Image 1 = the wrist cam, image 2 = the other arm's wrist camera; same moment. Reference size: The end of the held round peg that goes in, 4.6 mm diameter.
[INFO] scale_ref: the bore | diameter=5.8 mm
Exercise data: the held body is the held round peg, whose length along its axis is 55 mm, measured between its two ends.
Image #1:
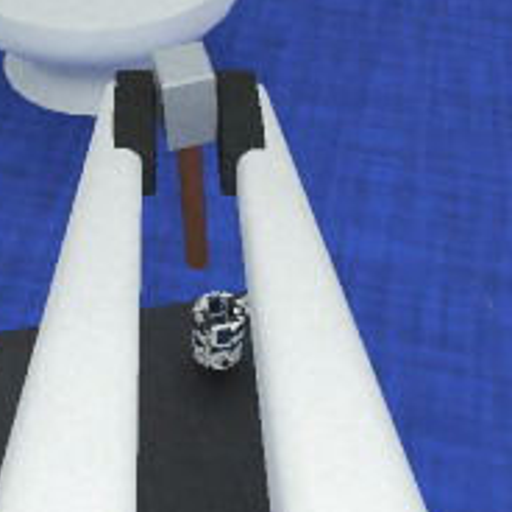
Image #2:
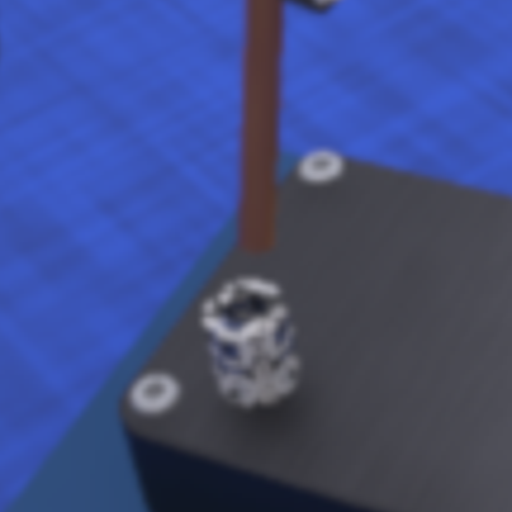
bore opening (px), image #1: (219, 310)
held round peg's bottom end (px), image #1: (197, 260)
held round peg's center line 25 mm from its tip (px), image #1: (191, 182)
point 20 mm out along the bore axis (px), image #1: (224, 241)
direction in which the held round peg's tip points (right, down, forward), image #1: [0.06, 0.66, 0.75]
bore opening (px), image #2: (244, 308)
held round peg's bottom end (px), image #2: (255, 242)
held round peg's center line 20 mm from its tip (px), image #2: (260, 109)
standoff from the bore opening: 14.3 mm
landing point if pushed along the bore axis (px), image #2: (272, 325)
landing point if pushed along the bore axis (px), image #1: (195, 309)

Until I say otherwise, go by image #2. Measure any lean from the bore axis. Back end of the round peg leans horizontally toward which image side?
Right

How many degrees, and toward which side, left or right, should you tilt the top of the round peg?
11 degrees, left

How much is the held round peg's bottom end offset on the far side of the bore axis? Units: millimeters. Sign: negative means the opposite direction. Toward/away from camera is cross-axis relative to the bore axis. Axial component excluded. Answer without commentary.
-4.0

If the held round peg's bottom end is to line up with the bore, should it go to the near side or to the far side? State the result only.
far side

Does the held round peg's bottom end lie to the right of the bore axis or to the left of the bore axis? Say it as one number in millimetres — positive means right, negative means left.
+3.1

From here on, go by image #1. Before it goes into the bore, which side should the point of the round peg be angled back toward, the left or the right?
It should be angled back toward the left.

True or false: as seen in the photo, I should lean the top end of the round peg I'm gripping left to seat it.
False

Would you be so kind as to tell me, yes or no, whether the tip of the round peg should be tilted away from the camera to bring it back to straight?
No
